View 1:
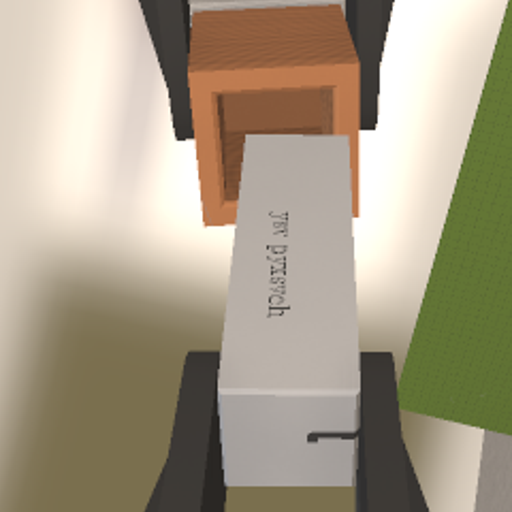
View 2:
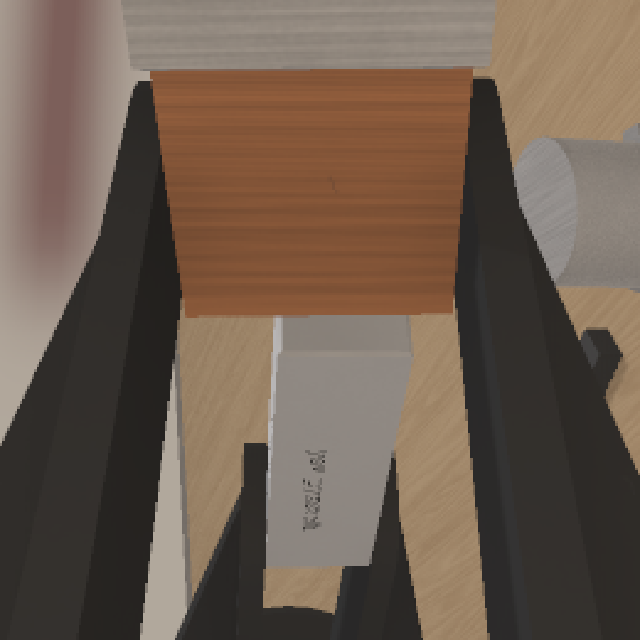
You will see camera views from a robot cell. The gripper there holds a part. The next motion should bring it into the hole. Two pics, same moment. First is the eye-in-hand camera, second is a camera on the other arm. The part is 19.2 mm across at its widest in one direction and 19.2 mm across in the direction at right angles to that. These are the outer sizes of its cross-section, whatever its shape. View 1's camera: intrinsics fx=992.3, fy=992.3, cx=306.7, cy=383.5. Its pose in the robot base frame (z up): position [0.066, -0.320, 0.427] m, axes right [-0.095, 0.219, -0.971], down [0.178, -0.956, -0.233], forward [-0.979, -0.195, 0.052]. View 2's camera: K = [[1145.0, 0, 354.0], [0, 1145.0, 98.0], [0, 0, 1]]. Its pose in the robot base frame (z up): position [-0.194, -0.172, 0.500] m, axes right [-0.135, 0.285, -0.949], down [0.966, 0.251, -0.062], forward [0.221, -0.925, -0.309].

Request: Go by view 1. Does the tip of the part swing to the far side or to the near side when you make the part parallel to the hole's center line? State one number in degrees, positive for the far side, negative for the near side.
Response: 5
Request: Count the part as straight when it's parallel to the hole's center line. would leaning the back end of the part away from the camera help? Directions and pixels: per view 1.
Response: no
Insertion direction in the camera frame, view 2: [0.00, -0.77, -0.64]
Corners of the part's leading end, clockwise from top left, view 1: [249, 136], [345, 136], [342, 218], [252, 218]
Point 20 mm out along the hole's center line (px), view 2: [322, 313]
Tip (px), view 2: [343, 297]
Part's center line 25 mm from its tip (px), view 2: [332, 388]
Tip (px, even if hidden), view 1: [297, 178]
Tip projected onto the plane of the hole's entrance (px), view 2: [342, 221]
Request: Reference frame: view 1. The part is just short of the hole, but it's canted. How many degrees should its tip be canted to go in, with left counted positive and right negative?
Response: +5°
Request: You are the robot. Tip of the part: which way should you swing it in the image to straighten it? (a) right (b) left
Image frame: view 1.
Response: b
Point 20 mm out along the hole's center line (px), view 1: [282, 191]
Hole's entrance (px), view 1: [278, 148]
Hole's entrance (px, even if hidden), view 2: [320, 219]
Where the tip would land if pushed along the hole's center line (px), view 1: [293, 145]
